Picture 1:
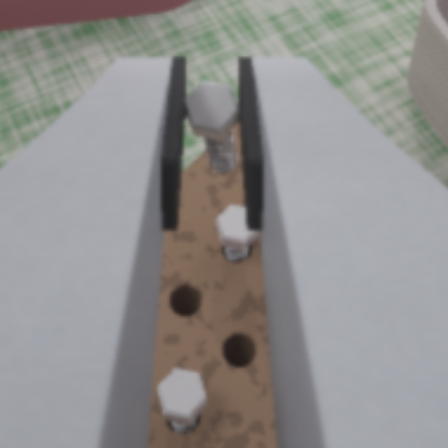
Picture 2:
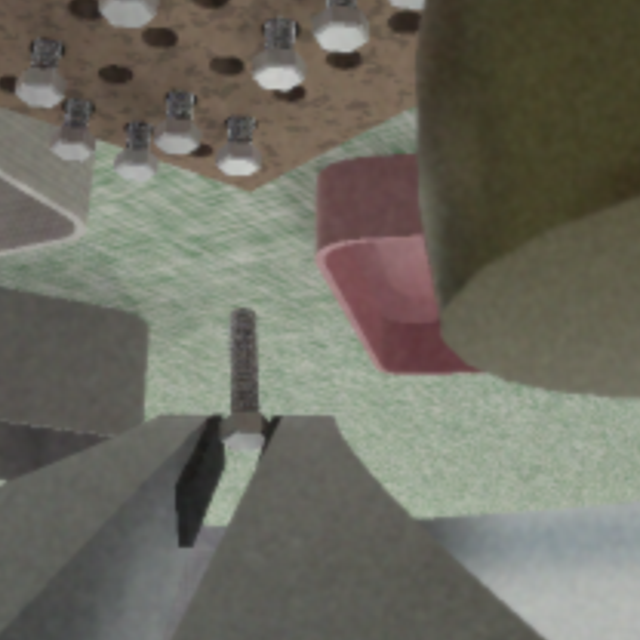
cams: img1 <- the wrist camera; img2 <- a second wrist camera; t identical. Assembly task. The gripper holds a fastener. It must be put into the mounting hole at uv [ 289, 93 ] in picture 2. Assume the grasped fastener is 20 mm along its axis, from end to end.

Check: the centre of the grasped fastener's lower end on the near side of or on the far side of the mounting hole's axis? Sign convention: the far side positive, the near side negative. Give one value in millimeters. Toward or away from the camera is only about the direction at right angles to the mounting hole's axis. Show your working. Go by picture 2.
Picture 2: tip at (243, 314), mounting hole at (289, 93)
Picture 1: tip at (223, 160), mounting hole at (185, 300)
Let g be the gap along the axis, d the offset away from picture 2's camera, and s the offset to the right in picture 2
s ≈ -5.4 mm
In picture 2 it looks 31.3 mm out along the axis: 0.86 g + 0.51 d + 0.01 s = 31.3
In picture 1 it looks 17.7 mm out along the axis: 0.43 g + 0.89 d + 0.16 s = 17.7
Solving: g = 33.8 mm, d = 4.5 mm
Answer: 4.5
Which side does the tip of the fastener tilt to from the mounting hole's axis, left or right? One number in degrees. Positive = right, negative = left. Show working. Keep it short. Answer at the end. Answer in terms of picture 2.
Tip at (243, 314)
10 mm back along its center line: (244, 376)
If it were straight, that would be at (240, 383)
The difference has a component of 4.0 px right
At about 7.26 px/mm, that's 4.0 / 7.26 = 0.6 mm
Its tail end leans asin(0.6 / 10) = 3° that way, so its tip points left
Answer: -3
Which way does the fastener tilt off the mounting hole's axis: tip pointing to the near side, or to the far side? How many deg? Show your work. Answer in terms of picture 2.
If it were straight, the fastener would be seen about 73° from end-on
It's seen about 57° from end-on
Its tail end leans 73 - 57 = 16° to the near side, so its tip points to the far side
Answer: 16 degrees to the far side
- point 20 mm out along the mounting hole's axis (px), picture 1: (182, 236)
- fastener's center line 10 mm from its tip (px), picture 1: (217, 134)
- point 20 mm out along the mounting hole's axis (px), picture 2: (285, 213)
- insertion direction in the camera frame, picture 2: [0.00, -0.94, 0.33]
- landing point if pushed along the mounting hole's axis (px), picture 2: (253, 105)
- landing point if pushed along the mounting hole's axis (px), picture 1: (221, 279)
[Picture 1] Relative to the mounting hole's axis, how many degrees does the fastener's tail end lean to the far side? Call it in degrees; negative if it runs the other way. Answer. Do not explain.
-15
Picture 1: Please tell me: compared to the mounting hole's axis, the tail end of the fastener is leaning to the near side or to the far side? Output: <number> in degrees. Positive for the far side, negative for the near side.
-15
